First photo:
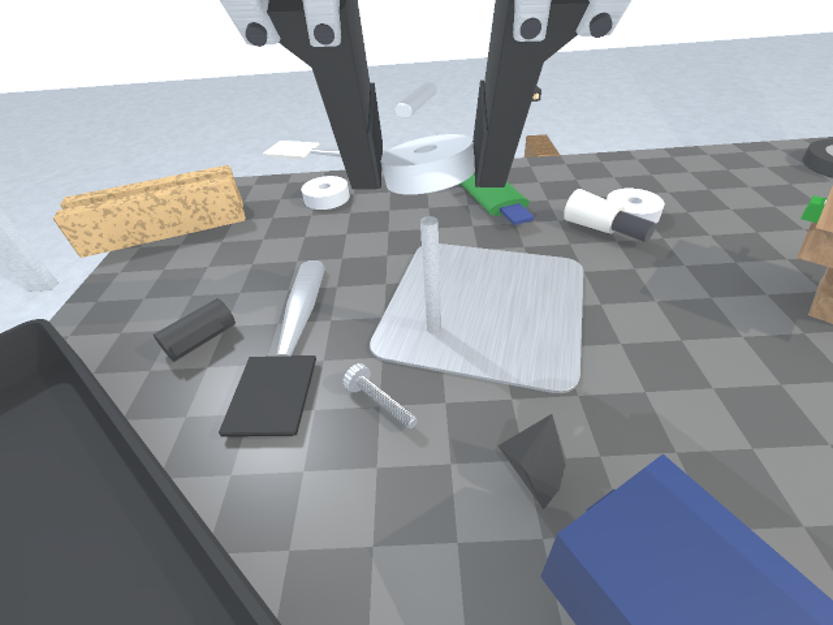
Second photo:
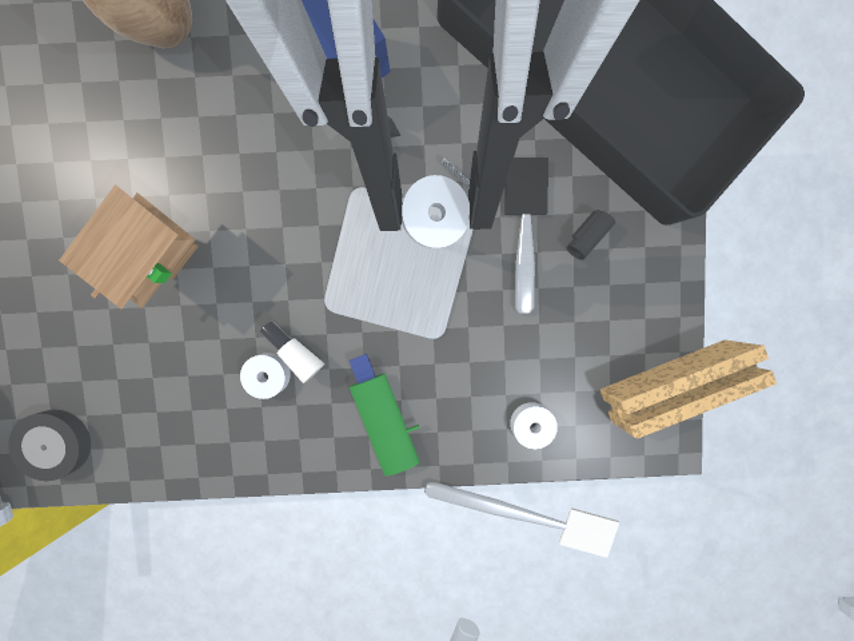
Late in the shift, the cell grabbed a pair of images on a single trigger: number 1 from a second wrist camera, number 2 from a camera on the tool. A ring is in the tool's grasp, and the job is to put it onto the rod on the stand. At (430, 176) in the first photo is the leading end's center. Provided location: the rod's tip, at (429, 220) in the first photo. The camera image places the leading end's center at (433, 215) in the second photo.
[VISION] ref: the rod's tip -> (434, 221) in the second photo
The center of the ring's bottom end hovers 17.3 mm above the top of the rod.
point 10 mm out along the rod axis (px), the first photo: (427, 196)
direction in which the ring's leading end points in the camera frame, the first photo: [0.20, 0.80, 0.57]
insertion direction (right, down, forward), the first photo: [0.06, 0.74, 0.67]
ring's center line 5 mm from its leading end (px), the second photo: (435, 213)
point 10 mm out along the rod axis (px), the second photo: (435, 216)
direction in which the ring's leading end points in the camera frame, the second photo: [-0.15, -0.19, 0.97]
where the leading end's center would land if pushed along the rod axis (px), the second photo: (432, 223)
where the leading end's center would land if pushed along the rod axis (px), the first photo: (432, 219)
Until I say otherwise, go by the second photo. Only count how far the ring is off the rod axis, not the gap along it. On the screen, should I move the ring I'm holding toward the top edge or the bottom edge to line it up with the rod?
top
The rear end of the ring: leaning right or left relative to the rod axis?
right
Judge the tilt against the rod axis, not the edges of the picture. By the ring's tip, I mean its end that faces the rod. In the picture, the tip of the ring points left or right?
left
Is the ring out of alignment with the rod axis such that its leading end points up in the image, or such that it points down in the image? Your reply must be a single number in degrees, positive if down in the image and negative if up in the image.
-7
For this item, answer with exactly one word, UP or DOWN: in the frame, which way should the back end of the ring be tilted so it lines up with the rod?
UP
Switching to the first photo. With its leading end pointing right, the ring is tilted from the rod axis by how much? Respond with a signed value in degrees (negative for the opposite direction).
+8
